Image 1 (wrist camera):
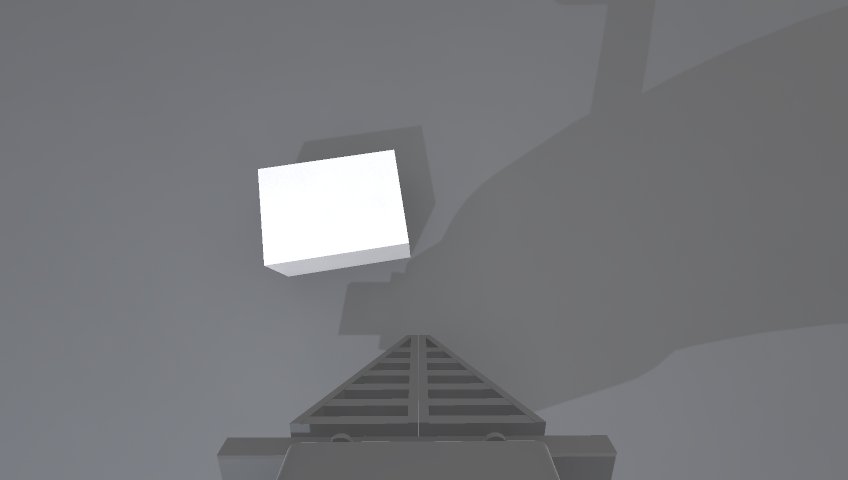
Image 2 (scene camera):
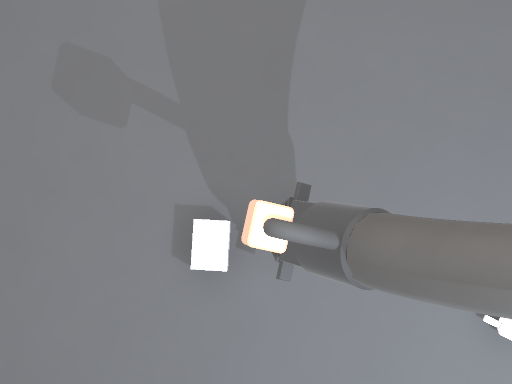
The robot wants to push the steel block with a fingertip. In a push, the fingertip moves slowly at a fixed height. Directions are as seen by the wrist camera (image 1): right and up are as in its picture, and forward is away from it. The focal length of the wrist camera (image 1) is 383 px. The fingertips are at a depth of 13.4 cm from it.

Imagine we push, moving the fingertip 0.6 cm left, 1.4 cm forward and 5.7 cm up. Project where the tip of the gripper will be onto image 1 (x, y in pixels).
(404, 194)

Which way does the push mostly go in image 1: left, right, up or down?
up

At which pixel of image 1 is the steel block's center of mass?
(338, 215)

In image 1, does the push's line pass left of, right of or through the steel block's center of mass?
Right of it

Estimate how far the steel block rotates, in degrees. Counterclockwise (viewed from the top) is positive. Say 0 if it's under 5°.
45

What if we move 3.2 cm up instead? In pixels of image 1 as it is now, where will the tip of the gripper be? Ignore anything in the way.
(418, 259)

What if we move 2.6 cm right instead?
(491, 352)

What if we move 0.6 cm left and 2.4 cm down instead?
(401, 419)

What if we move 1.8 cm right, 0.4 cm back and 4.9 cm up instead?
(471, 210)
